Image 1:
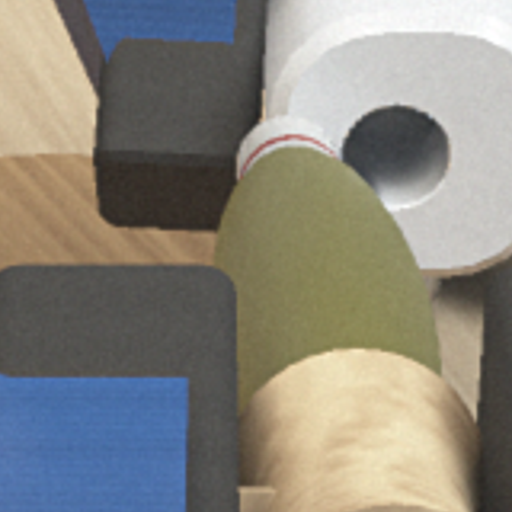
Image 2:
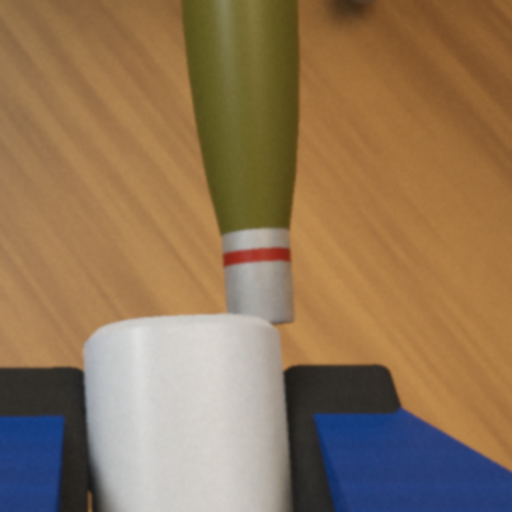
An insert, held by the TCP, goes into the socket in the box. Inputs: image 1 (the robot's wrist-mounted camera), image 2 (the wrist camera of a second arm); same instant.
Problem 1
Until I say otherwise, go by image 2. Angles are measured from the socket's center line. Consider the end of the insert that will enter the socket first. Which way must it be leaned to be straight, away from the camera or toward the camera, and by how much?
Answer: Toward the camera, 9°

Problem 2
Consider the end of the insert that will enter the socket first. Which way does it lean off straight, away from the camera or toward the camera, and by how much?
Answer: Away from the camera, 9°

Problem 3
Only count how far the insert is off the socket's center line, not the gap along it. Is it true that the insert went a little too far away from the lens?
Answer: Yes

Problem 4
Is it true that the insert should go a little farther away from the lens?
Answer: No

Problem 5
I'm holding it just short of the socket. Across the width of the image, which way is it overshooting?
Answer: To the right.

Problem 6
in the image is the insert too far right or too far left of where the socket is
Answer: too far right

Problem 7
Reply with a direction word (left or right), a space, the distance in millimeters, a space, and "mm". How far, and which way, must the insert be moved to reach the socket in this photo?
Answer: left 5.6 mm
